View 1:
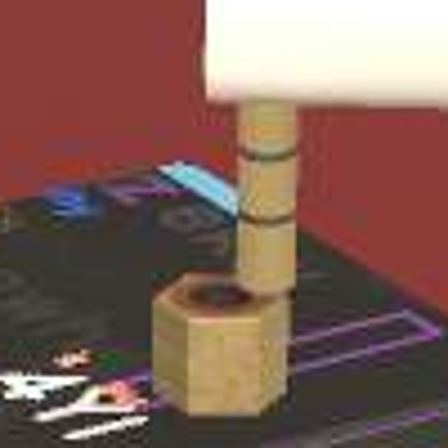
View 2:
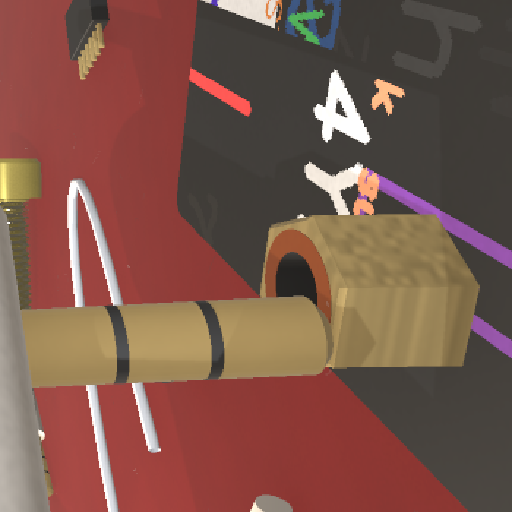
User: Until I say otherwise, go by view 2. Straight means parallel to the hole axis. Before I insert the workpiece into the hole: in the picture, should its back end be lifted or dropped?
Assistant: Lifted
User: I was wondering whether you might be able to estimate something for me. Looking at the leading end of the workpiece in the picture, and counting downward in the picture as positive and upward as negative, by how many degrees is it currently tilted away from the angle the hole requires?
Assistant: -2°
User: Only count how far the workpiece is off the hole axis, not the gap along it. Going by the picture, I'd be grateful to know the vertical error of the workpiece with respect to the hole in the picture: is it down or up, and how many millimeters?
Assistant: Down, 4 mm
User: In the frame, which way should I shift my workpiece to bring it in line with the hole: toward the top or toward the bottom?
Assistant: top
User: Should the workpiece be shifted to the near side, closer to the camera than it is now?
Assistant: No
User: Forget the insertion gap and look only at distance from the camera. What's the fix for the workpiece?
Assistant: Move it away from the camera.
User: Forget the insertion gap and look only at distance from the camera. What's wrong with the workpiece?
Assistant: Too close to the camera.
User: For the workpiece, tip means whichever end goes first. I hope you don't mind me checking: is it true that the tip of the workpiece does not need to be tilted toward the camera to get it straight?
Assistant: Yes
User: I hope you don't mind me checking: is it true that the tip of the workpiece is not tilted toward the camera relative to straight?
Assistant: No
